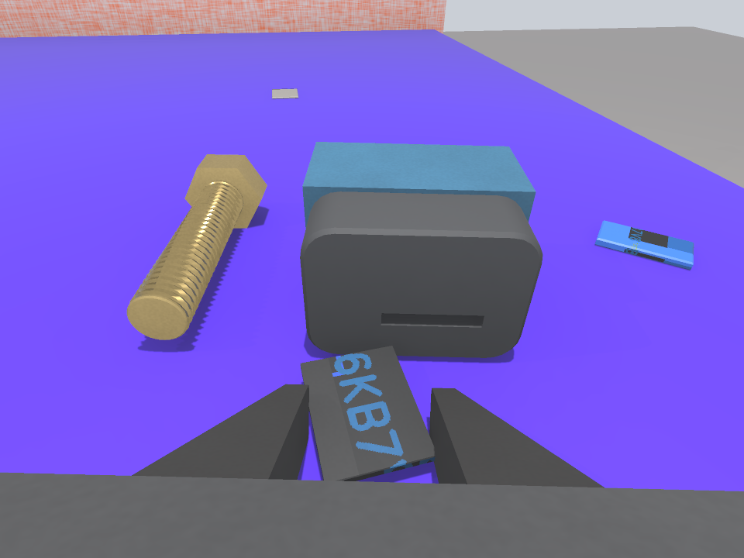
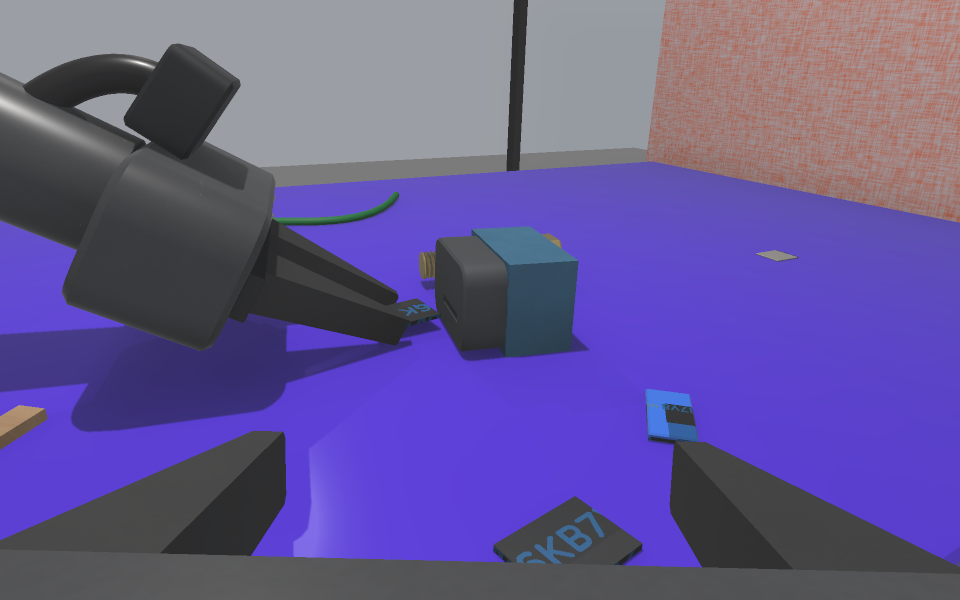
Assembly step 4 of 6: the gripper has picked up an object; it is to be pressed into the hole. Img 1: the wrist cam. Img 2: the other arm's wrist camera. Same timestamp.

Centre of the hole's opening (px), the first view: (432, 320)
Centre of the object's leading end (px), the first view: (347, 356)
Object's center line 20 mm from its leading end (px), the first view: (367, 422)
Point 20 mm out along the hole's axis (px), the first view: (440, 381)
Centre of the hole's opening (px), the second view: (449, 307)
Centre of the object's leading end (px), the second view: (428, 307)
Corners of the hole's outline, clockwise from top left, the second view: (443, 293), (456, 313), (456, 322), (443, 301)
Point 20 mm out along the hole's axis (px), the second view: (406, 310)
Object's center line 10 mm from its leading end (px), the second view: (410, 312)
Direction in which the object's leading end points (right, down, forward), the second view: [0.84, -0.22, 0.50]
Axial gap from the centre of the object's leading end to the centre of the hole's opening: 5.4 mm
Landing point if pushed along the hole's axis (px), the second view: (439, 306)
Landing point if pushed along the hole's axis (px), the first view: (348, 341)

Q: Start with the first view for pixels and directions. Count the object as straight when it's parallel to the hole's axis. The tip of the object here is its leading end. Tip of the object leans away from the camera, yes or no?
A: No

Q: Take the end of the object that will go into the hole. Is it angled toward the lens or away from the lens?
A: Toward the lens

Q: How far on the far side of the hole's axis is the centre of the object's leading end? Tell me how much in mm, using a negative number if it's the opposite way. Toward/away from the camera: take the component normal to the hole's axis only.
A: 6.9

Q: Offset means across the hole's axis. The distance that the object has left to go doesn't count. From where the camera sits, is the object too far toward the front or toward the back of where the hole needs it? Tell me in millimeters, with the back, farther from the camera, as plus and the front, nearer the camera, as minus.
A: +6.9 mm

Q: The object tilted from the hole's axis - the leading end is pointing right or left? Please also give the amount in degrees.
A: Left, 16°

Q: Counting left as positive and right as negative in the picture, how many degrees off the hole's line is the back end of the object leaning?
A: -16°

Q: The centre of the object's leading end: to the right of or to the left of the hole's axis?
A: Left

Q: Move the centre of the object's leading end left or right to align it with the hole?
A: Right
